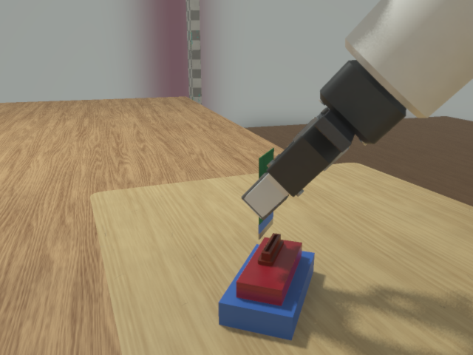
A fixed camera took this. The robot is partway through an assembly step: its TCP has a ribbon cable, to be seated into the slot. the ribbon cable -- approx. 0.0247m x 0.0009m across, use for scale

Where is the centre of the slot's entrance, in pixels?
[271, 242]
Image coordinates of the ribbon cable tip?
[265, 231]
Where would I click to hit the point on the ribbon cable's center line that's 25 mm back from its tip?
[266, 194]
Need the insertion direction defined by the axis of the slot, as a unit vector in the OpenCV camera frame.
[0.00, 0.95, 0.31]
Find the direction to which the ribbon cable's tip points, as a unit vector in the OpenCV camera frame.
[0.02, 0.94, 0.35]
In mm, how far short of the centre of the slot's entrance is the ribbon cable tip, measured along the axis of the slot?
6 mm
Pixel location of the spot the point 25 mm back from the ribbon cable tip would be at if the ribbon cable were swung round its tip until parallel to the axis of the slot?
[266, 194]
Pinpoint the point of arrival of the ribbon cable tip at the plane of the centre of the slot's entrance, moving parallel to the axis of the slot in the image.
[265, 239]
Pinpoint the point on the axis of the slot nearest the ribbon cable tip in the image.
[271, 233]
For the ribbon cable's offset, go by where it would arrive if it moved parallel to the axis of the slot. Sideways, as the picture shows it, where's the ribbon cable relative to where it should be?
Too far left
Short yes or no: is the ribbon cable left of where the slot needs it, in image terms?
Yes
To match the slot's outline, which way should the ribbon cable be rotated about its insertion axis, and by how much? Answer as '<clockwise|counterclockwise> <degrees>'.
counterclockwise 5.7
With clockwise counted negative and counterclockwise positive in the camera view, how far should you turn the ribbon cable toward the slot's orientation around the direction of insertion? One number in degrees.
+5.7°
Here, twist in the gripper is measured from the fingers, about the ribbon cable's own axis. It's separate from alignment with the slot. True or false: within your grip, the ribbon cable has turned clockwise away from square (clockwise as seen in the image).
True
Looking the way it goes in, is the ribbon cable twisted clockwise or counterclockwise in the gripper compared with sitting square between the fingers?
It's twisted clockwise in the gripper.
